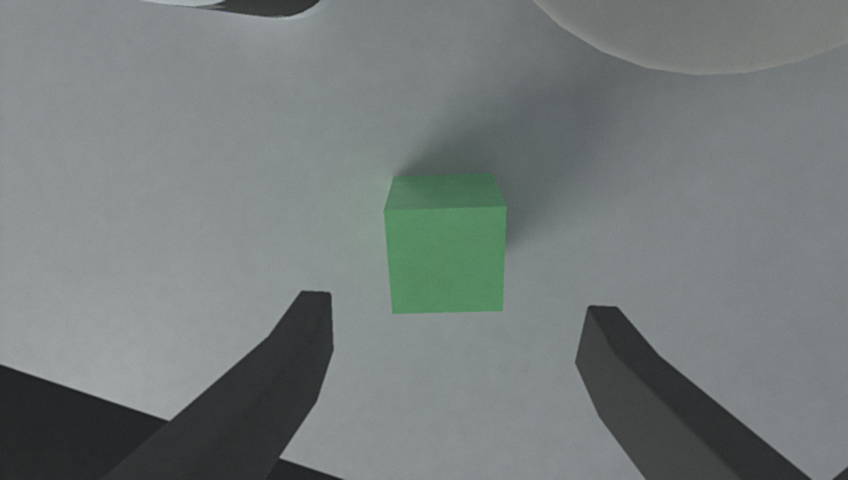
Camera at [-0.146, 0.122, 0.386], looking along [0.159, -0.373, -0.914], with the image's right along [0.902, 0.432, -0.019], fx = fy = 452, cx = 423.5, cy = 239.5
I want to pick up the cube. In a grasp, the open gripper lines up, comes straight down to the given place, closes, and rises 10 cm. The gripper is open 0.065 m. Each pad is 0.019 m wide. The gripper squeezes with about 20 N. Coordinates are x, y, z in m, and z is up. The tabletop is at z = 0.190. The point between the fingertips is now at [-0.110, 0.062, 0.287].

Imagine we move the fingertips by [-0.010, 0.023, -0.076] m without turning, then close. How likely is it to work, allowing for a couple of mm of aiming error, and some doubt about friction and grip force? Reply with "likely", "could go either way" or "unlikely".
unlikely

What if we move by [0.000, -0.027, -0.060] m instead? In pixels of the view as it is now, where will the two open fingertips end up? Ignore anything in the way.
[338, 288] and [498, 297]

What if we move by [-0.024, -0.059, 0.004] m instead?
[181, 451] and [403, 462]

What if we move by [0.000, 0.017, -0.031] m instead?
[373, 223] and [582, 234]
